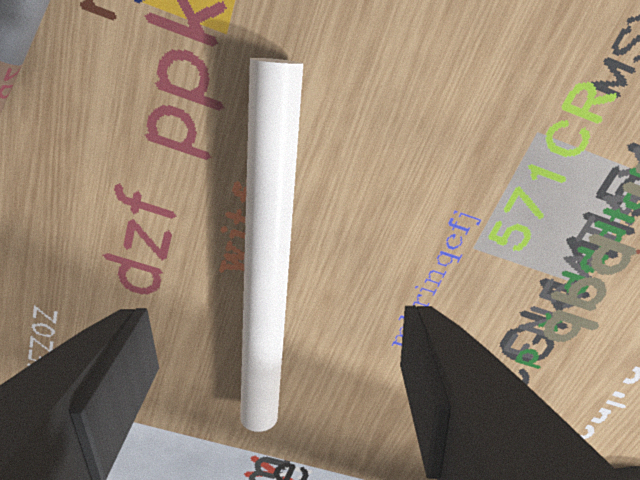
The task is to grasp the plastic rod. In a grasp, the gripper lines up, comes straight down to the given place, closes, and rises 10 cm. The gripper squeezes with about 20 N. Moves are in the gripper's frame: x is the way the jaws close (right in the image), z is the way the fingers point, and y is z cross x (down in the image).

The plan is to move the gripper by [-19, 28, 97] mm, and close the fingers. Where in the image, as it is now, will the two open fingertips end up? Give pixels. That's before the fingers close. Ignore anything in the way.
[195, 253] and [318, 251]

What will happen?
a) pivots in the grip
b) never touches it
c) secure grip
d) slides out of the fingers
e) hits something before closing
c

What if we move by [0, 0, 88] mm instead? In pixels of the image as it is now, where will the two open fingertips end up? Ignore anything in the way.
[228, 200] and [365, 198]

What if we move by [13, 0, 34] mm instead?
[240, 265] and [429, 263]

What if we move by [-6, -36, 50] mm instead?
[170, 126] and [361, 124]

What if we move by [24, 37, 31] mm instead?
[282, 372] and [454, 370]
